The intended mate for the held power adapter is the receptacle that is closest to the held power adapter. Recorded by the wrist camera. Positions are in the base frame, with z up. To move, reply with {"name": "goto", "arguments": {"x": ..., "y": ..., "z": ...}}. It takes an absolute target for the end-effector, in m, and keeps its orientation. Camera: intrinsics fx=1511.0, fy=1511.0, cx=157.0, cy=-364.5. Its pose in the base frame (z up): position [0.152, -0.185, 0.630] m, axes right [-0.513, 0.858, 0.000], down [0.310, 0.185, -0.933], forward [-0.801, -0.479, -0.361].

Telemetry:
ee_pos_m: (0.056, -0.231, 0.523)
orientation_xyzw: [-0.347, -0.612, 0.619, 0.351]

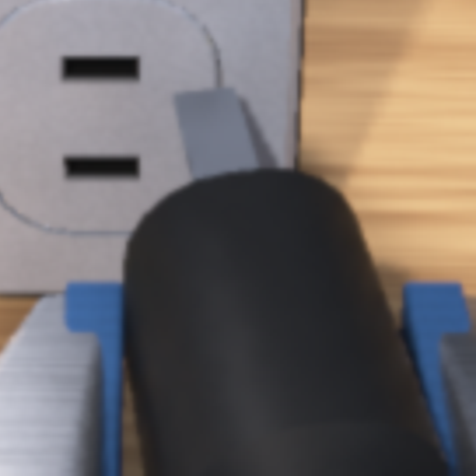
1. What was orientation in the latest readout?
[-0.347, -0.612, 0.619, 0.351]
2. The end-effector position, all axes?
(0.056, -0.231, 0.523)
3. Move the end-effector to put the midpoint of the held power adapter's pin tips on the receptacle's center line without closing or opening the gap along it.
{"name": "goto", "arguments": {"x": 0.061, "y": -0.240, "z": 0.524}}
